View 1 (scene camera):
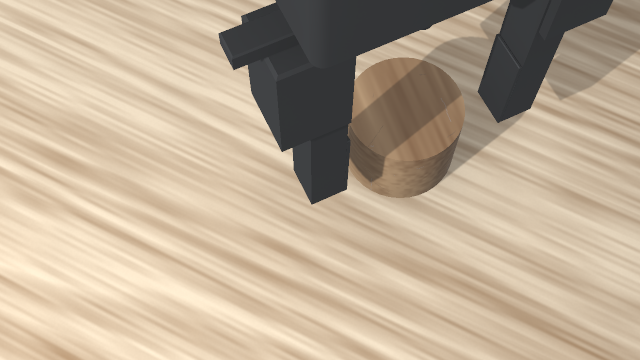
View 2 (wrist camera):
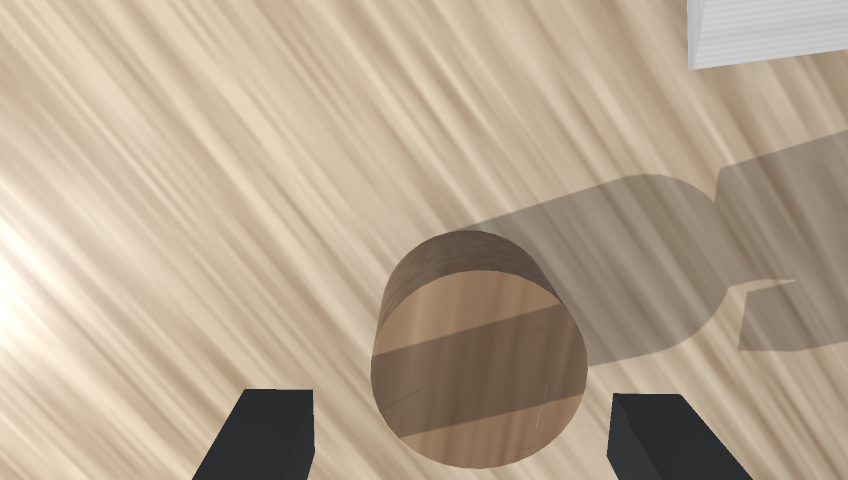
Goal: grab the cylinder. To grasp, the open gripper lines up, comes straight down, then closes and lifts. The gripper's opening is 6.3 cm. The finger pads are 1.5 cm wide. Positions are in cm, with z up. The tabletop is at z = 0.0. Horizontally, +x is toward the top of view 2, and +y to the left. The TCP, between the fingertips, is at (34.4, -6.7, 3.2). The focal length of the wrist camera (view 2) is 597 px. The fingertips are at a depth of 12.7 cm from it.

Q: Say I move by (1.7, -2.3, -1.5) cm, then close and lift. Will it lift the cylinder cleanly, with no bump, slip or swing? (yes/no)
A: no

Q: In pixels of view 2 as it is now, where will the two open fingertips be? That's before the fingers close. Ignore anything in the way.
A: (424, 322) and (696, 325)
